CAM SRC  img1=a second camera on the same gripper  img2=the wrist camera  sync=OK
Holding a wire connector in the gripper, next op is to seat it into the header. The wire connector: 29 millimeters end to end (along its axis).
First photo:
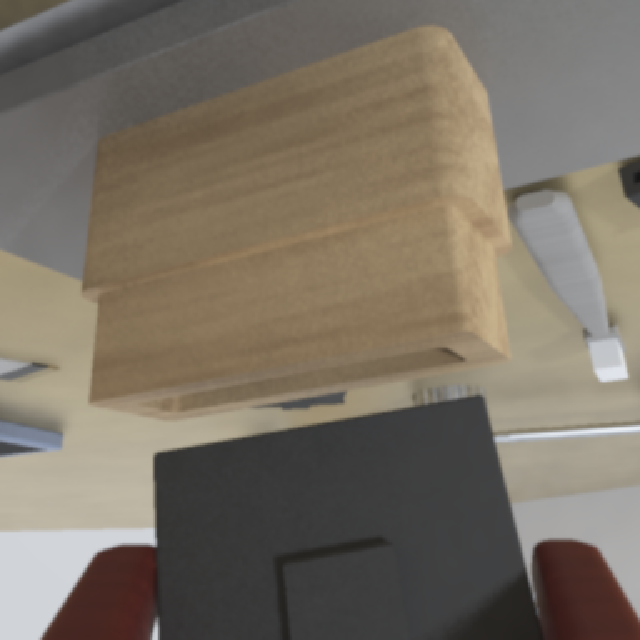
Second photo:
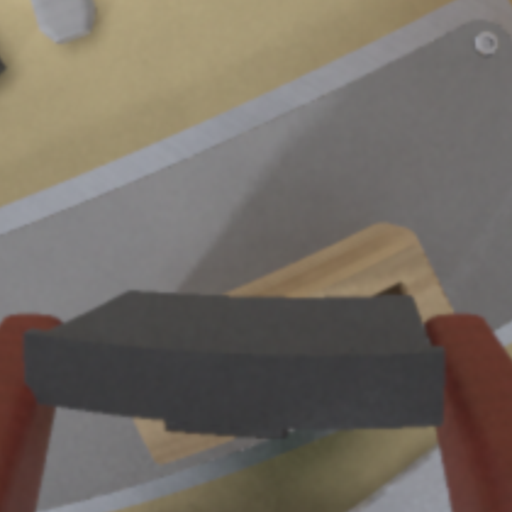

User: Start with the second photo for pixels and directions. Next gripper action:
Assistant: Tilt the wire connector's tail end 6° to the right and 3° toward the top of the picture, pivoting on its leading end. Turn it 25° anticlockwise, as seen from its tail end. Shift the wire connector 2.5 mm to the right and 6.6 mm toward the bottom of the picture. Then push it straight in.
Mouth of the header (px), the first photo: [294, 383]
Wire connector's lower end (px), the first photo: [322, 429]
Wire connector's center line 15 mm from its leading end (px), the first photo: [343, 576]
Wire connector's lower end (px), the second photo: [266, 321]
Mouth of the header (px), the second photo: [286, 363]
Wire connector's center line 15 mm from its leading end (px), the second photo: [248, 351]
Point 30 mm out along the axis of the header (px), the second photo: [285, 432]
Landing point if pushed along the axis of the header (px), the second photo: [267, 316]
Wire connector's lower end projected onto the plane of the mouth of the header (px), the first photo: [321, 394]
